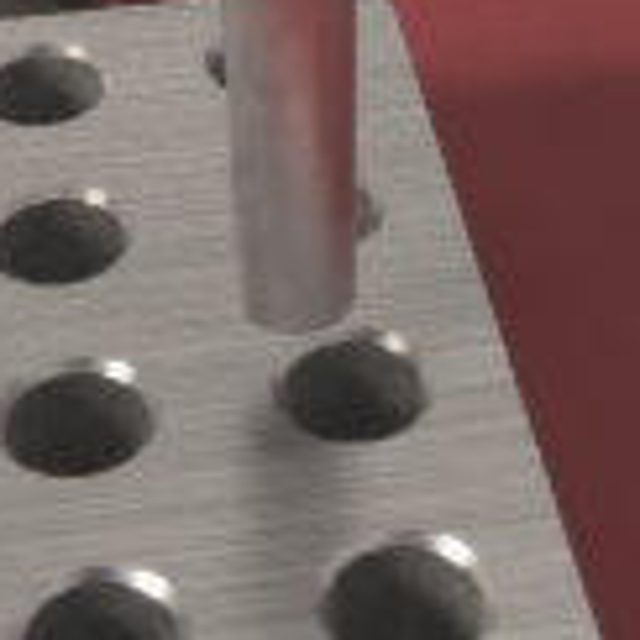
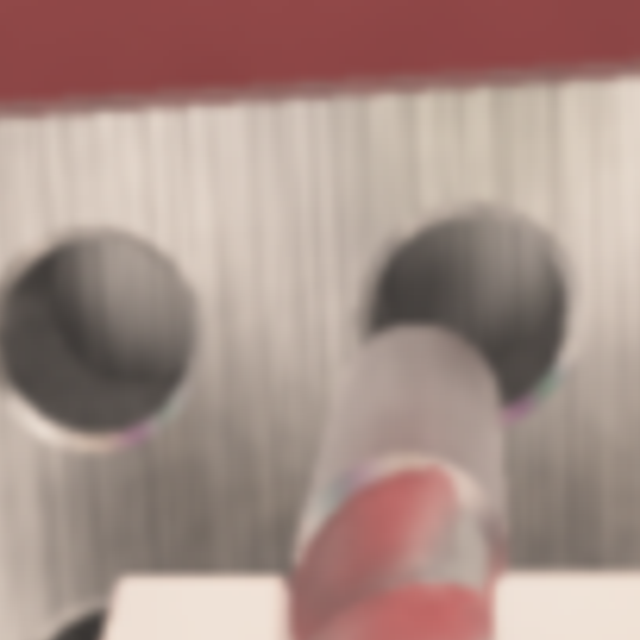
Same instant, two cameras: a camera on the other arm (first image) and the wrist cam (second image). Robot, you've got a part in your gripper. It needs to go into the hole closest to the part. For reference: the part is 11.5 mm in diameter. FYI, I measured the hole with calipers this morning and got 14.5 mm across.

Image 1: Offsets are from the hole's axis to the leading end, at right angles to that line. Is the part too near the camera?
No
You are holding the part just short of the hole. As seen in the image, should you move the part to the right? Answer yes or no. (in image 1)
Yes
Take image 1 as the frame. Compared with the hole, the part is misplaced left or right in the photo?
Left
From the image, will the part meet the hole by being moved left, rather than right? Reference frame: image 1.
No
